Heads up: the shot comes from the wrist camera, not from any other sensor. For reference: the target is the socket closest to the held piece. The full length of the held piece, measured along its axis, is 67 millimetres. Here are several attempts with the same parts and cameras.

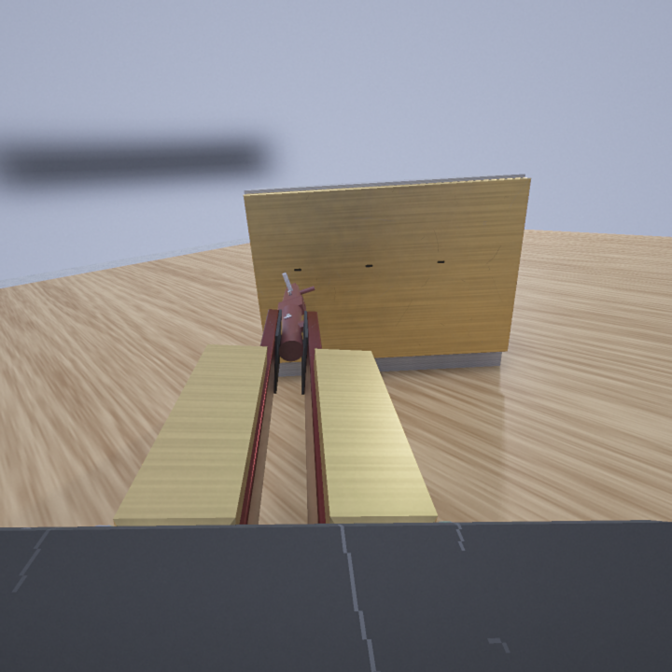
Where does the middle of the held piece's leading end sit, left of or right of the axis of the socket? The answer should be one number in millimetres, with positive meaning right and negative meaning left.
-1
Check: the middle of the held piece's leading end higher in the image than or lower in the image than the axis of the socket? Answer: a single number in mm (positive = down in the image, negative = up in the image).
3
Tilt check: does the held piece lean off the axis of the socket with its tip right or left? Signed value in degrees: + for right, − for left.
-5.5
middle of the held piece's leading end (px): (292, 284)
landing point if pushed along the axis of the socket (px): (296, 274)
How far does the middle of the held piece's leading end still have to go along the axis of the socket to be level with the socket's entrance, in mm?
Hard to tell when looking along the axis: about 6 to 27 mm. A look from the side would settle it.

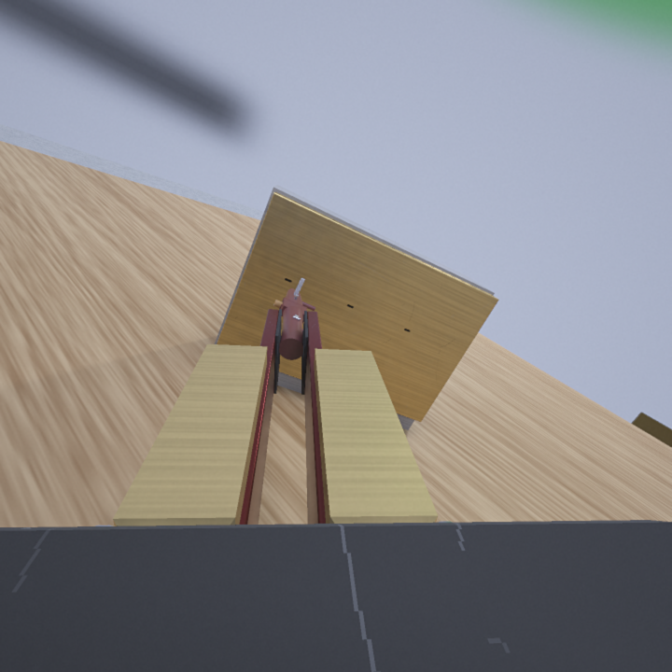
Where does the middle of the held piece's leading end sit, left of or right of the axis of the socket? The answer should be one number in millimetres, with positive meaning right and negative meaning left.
3
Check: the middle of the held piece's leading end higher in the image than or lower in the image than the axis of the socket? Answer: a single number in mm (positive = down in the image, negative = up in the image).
-1
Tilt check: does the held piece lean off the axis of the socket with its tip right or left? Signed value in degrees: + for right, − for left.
0.0
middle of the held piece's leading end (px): (294, 290)
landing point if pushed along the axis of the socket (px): (294, 278)
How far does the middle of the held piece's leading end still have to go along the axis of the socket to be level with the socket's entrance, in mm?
Hard to tell when looking along the axis: about 9 to 31 mm. A look from the side would settle it.

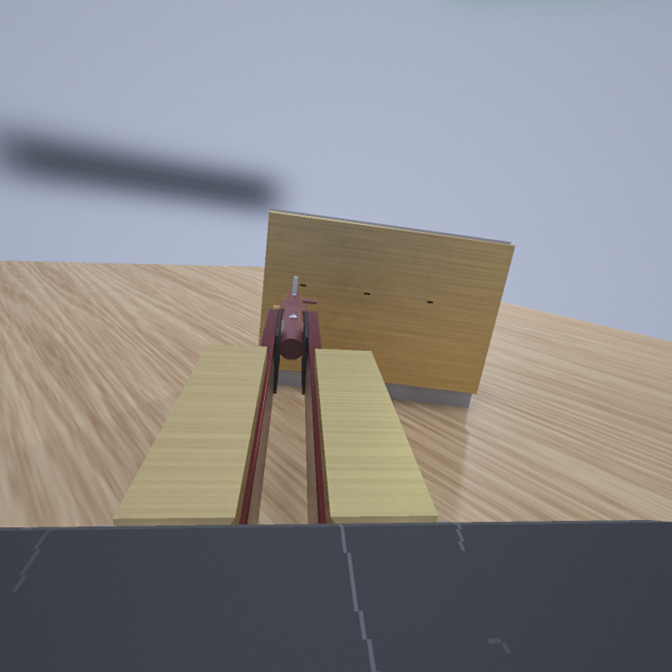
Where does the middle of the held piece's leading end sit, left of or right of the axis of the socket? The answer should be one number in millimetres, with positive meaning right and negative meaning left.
-1
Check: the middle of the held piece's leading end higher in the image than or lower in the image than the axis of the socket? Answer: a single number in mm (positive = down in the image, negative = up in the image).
-3
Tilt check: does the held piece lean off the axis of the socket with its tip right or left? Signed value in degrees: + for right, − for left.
-5.2
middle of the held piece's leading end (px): (294, 290)
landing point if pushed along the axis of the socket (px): (300, 279)
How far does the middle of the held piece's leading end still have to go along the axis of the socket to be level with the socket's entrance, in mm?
Hard to tell when looking along the axis: about 22 to 45 mm. A look from the side would settle it.

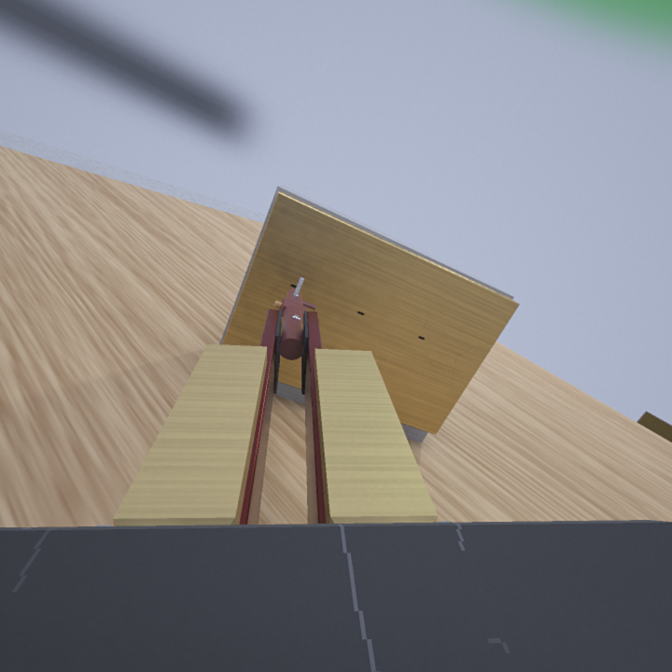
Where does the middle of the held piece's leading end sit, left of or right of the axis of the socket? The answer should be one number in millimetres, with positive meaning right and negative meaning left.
0
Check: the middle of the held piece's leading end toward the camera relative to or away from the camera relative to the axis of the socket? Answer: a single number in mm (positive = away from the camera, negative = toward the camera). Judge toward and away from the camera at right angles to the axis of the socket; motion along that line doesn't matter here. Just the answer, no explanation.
0
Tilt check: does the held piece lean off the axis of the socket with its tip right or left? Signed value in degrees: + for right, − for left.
0.2
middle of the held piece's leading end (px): (294, 290)
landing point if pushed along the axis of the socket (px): (294, 286)
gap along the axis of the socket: 7 mm

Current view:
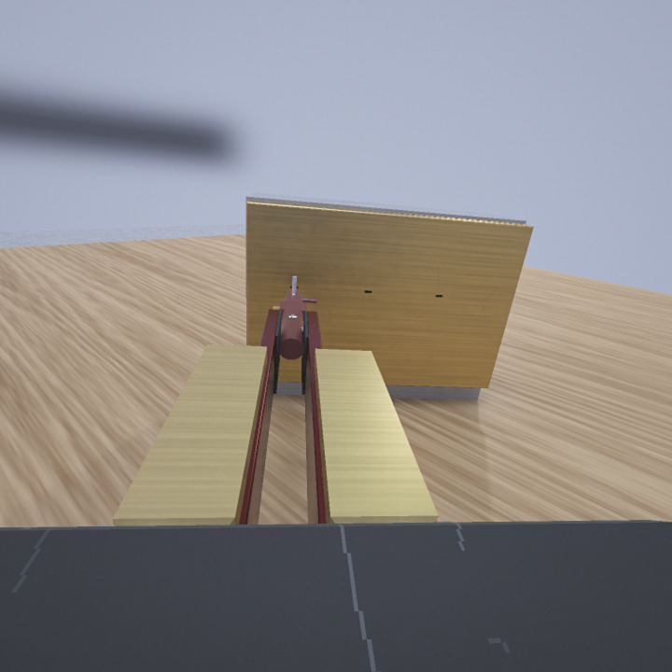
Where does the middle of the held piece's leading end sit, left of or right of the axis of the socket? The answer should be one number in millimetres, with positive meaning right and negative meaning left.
0
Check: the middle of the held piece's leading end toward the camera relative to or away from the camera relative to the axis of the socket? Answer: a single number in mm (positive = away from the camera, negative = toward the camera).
0
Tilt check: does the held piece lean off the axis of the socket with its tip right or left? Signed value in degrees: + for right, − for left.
0.0
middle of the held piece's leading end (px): (294, 290)
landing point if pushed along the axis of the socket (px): (294, 287)
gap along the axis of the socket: 5 mm

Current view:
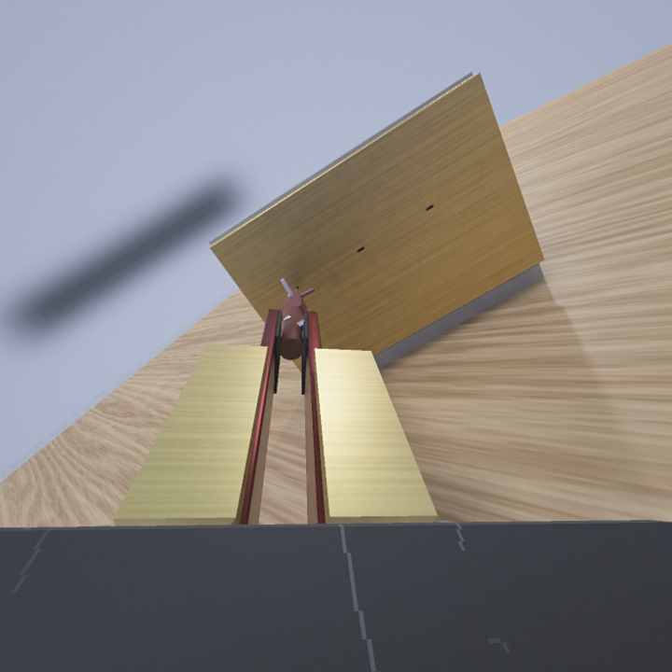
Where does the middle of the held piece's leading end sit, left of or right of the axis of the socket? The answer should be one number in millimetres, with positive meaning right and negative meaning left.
-1
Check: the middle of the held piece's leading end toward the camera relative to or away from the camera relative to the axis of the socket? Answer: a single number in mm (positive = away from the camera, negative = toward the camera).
-1
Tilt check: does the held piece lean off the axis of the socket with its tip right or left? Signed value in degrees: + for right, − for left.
0.0
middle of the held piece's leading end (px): (294, 290)
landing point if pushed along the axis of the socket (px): (294, 287)
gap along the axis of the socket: 5 mm

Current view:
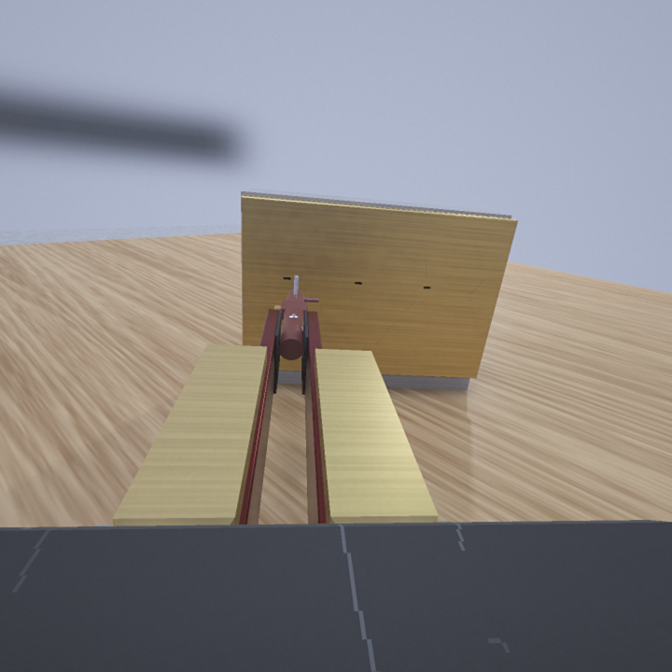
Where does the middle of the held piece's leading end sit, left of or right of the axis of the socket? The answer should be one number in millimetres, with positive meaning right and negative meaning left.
5
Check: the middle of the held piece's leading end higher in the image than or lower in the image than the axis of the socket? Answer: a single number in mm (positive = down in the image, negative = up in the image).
2
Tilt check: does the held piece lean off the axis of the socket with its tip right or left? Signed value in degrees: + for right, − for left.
0.2
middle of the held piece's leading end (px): (296, 289)
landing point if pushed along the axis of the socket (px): (296, 281)
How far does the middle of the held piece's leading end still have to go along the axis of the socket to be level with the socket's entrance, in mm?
Hard to tell when looking along the axis: about 2 to 23 mm. A look from the side would settle it.

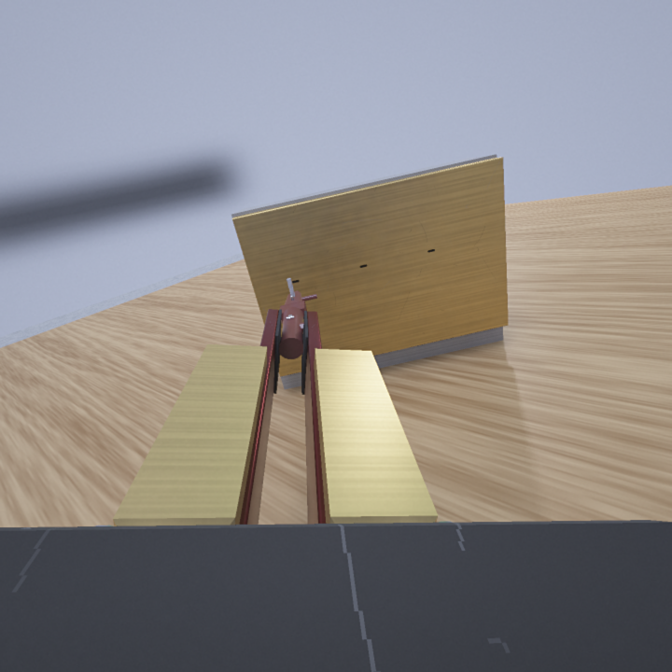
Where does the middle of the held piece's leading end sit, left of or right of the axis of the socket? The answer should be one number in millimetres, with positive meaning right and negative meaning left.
0
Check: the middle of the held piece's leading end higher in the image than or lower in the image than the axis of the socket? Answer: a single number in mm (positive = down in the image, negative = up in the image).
0
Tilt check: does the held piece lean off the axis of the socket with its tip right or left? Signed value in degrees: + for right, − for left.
0.1
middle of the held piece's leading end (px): (294, 292)
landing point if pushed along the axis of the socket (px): (295, 281)
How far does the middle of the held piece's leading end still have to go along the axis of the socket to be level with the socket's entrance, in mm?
Hard to tell when looking along the axis: about 8 to 30 mm. A look from the side would settle it.
